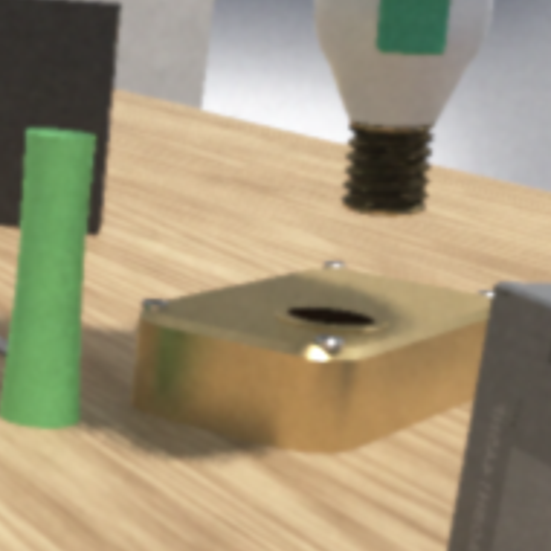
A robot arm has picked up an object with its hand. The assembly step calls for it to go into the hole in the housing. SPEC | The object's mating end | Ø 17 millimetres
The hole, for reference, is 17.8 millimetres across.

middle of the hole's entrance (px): (330, 316)
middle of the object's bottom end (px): (383, 208)
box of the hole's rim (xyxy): [287, 306, 375, 326]
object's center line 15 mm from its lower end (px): (391, 129)
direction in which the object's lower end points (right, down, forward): [-0.01, 0.90, 0.43]
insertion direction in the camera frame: [-0.08, 0.93, 0.37]
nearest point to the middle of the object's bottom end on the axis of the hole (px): (346, 204)
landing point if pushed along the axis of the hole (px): (366, 319)

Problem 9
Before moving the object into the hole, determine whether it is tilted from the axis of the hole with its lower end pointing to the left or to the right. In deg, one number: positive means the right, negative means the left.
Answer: 3

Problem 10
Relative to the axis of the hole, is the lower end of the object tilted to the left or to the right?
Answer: right

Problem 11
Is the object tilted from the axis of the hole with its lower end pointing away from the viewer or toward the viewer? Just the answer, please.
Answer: away

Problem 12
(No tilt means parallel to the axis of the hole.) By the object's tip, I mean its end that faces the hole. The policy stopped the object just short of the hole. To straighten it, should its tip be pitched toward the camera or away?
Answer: Its tip should be pitched toward the camera.
